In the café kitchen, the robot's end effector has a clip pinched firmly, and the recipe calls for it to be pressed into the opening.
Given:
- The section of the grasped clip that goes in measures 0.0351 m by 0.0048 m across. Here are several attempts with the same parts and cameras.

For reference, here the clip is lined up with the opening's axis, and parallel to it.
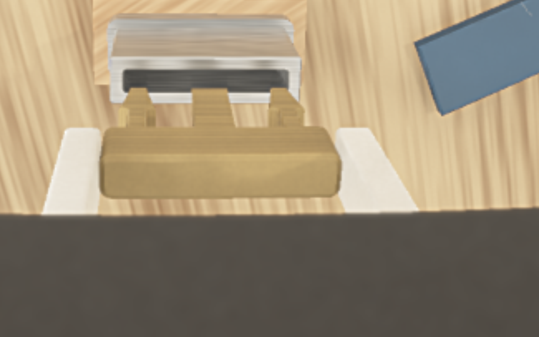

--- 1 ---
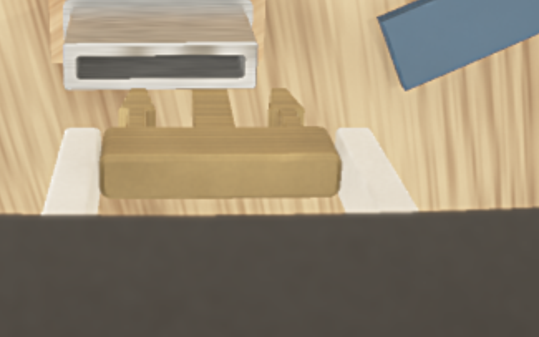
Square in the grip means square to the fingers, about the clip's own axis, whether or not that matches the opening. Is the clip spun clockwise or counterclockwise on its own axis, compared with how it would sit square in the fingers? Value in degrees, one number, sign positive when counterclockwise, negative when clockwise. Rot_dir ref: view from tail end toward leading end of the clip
0
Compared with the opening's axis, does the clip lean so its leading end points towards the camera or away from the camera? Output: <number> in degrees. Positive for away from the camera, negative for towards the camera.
5
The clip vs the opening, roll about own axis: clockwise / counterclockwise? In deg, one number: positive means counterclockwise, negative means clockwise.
0
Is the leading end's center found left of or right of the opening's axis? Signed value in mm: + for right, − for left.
9
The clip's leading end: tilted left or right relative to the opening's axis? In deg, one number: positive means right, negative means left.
1
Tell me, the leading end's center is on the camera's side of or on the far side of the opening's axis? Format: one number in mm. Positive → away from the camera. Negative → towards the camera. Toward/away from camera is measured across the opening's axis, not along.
4
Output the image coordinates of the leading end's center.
(208, 99)
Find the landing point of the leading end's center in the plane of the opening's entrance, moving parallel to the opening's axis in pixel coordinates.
(205, 79)

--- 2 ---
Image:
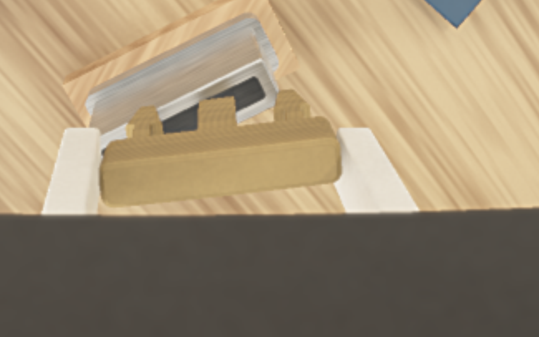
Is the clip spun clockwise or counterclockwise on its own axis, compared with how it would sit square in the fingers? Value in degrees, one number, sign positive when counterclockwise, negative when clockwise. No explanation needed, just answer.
8
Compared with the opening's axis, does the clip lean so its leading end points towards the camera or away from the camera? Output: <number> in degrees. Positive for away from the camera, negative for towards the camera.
4
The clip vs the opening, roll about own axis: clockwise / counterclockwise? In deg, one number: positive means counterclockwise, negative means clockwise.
-20
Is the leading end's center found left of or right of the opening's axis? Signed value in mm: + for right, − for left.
7
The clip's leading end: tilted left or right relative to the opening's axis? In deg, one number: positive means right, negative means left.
2
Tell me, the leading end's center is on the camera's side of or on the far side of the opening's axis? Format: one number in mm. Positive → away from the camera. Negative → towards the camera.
-3
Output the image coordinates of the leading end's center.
(217, 109)
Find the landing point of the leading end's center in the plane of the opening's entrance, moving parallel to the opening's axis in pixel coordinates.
(217, 107)
